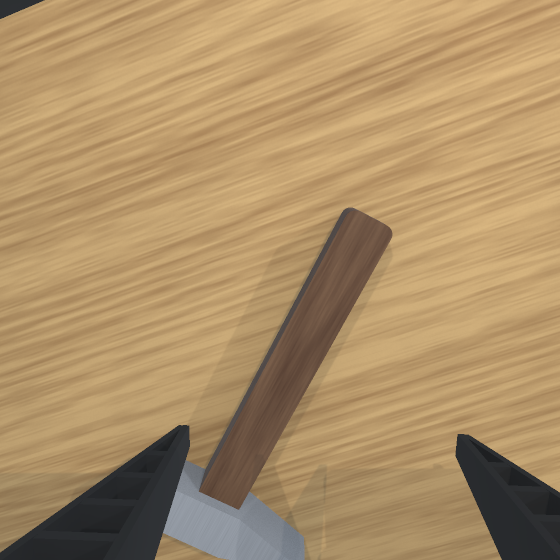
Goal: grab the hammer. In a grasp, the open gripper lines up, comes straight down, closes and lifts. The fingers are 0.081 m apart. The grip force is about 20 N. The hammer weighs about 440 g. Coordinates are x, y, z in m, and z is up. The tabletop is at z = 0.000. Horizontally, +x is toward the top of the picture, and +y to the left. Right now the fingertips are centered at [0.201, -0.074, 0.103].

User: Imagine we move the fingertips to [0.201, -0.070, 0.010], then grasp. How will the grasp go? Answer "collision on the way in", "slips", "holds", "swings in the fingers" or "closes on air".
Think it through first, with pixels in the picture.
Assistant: Open fingertips: [222, 335] and [388, 339]
Their height above the table: 0.010 m
Way in: clear.
The fingers overlap it by 0.009 m from their tips.
Width at the pads: 0.029 m
Once gripped, the pads press on it about 25° from head-on.
Weight: about 440 g
Center of mass: [212, 495], 0.100 m horizontally from the middle of where it's gripped
That's more twist than the pads can resist.
Answer: swings in the fingers

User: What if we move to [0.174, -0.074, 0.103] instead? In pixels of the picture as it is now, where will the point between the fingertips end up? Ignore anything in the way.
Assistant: [320, 516]

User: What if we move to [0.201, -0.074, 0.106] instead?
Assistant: [322, 446]

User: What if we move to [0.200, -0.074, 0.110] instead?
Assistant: [323, 457]
